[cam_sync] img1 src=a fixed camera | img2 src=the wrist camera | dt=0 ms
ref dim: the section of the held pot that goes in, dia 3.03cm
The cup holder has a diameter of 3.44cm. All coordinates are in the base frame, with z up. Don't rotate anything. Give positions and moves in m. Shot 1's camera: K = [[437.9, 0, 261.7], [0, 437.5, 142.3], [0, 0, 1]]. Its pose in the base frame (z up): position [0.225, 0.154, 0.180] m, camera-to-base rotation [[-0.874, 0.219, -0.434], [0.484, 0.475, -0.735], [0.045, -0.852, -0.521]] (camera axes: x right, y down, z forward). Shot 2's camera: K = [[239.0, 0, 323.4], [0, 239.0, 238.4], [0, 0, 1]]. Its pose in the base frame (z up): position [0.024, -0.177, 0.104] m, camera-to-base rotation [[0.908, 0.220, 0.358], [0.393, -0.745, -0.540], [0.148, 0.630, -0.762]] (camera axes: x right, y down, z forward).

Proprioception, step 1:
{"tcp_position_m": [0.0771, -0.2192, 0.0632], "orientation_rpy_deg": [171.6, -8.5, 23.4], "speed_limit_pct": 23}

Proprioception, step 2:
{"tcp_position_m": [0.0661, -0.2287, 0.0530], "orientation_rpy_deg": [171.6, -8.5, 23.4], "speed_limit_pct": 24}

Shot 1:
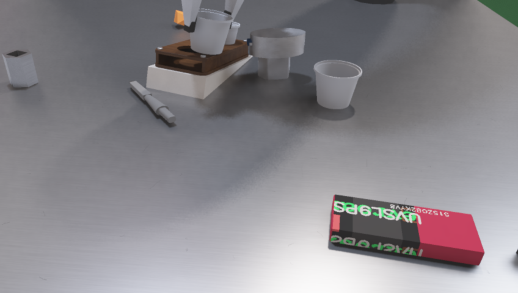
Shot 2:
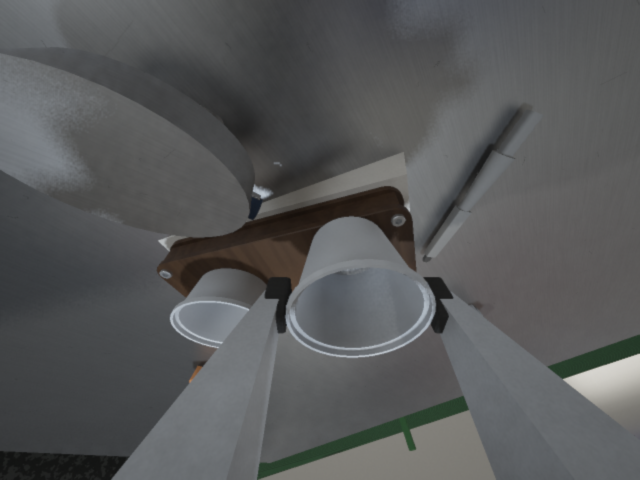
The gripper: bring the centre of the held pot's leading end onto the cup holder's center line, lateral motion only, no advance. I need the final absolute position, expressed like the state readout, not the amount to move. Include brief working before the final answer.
Now at [0.0661, -0.2287, 0.0530]
Move by [0.0067, -0.0142, -0.0007]
x: 0.0661 + 0.0067 = 0.0728
y: -0.2287 - 0.0142 = -0.2429
z: 0.0530 - 0.0007 = 0.0523
Final answer: [0.0728, -0.2429, 0.0523]
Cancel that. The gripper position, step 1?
[0.0771, -0.2192, 0.0632]
